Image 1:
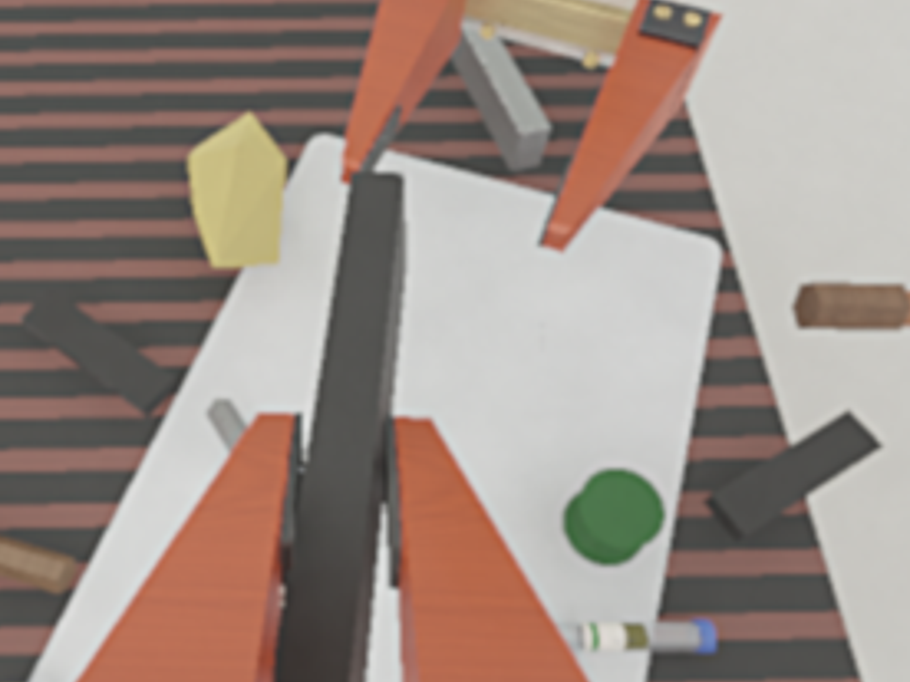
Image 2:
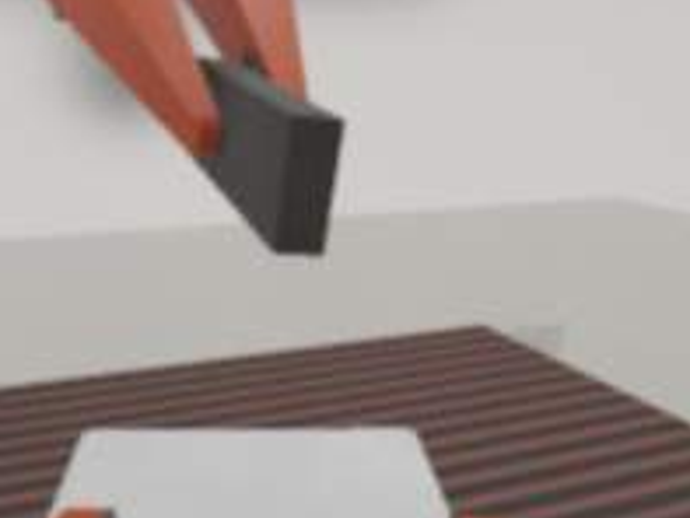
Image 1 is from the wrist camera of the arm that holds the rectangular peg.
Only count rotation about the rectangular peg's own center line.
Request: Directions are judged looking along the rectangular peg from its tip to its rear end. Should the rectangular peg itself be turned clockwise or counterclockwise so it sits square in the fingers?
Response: counterclockwise
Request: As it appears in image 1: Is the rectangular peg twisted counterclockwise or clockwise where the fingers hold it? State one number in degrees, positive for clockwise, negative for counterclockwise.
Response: -6
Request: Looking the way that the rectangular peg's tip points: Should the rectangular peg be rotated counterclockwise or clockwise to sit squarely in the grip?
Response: clockwise
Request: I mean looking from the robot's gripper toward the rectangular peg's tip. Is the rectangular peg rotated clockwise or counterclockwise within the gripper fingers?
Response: counterclockwise
